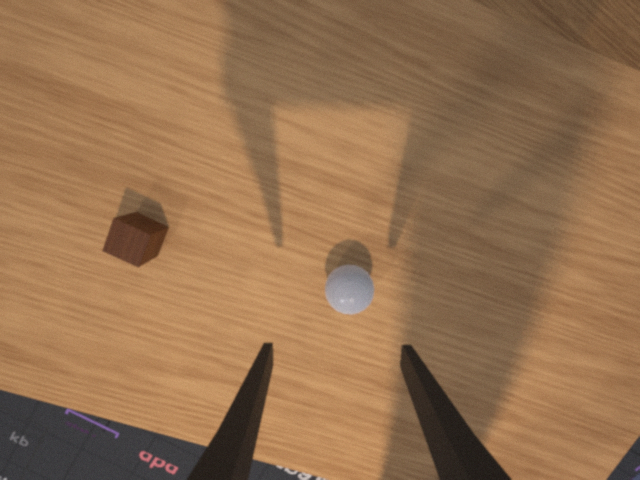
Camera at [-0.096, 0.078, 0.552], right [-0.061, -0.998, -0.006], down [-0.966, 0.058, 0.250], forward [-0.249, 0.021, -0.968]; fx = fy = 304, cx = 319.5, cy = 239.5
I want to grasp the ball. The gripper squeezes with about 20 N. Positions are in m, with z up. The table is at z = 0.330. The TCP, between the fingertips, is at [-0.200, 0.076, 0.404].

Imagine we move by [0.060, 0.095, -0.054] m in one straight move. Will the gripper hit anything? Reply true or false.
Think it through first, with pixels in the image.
Path of the gripper's tip: [337, 353] to [190, 237]
Height above the table: 0.074 m to 0.020 m
After 0.112 m, a finger hits the cube at [148, 240].
Answer: true

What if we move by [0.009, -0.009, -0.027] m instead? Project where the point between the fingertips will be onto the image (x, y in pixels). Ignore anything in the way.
[348, 313]

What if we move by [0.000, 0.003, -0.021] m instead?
[330, 333]

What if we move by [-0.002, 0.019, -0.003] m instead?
[303, 355]

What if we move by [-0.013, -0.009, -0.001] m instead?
[353, 371]
